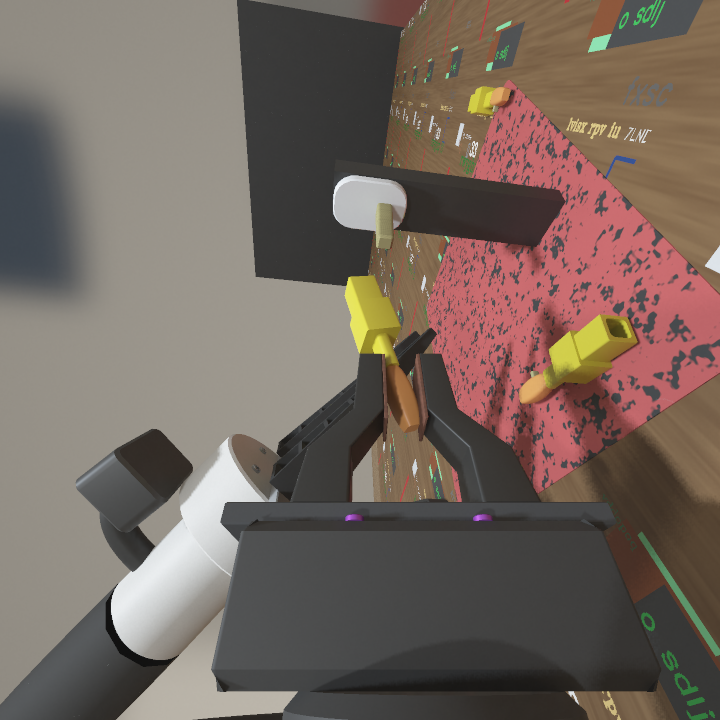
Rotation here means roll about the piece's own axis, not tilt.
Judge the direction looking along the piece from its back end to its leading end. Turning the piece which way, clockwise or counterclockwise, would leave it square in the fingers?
Counterclockwise
